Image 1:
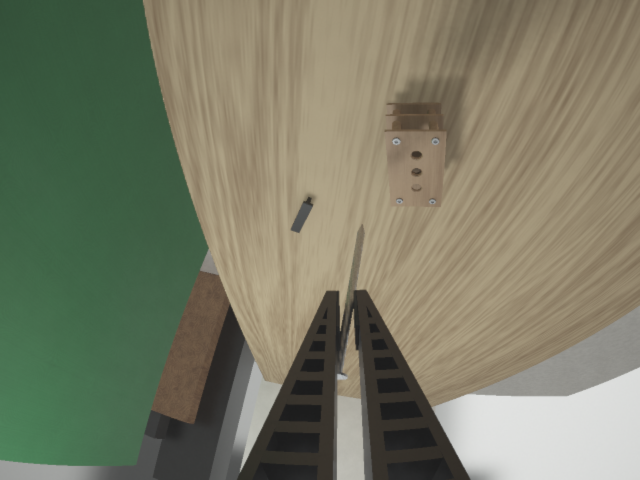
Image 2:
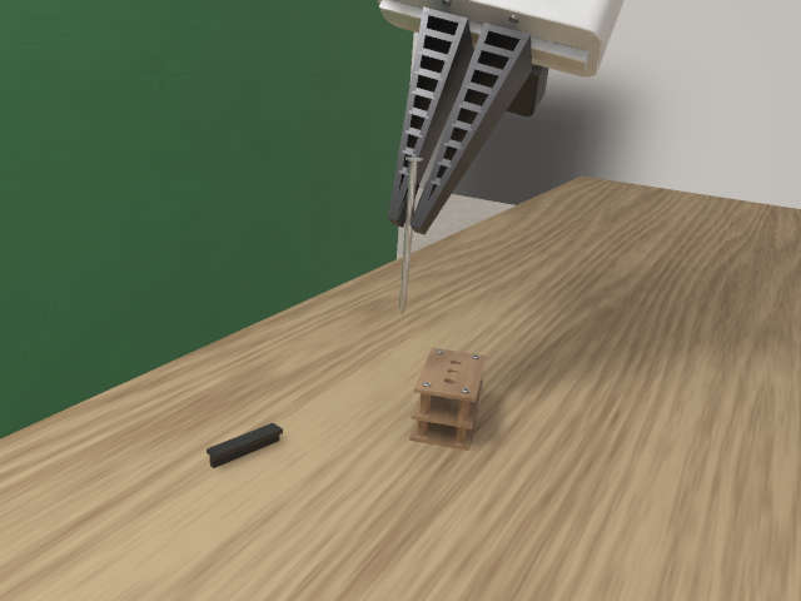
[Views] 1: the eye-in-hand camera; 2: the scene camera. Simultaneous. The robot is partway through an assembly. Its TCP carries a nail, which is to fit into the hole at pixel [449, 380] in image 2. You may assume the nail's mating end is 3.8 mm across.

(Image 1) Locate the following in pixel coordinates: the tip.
(362, 224)
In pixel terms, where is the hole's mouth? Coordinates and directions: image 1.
(416, 188)
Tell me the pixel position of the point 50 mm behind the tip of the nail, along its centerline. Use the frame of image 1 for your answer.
(348, 312)
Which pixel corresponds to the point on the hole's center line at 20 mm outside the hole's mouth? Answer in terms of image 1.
(417, 214)
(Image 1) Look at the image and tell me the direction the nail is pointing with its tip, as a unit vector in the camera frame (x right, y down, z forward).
[0.18, -0.79, 0.59]
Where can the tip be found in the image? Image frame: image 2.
(401, 315)
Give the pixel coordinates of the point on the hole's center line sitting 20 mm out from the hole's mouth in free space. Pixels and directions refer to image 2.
(453, 344)
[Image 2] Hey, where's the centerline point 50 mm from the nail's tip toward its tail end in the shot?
(409, 218)
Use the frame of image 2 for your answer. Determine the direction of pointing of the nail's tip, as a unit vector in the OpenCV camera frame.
[-0.07, 0.95, 0.30]
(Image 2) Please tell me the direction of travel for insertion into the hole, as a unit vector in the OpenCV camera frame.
[-0.08, 0.94, 0.33]
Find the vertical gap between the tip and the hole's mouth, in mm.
30 mm
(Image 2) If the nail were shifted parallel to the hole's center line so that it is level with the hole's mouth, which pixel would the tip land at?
(397, 369)
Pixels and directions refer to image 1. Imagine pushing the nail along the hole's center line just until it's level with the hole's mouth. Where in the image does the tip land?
(367, 183)
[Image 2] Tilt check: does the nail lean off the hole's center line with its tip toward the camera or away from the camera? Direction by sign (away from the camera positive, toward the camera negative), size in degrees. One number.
-2
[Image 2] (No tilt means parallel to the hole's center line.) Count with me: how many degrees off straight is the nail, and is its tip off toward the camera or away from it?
2 degrees, toward the camera.
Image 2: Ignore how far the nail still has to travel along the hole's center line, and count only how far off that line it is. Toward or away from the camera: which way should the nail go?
Toward the camera
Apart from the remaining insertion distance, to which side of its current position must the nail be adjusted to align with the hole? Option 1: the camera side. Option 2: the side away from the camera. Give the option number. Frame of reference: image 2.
1
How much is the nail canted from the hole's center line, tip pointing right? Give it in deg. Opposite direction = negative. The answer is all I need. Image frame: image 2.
0
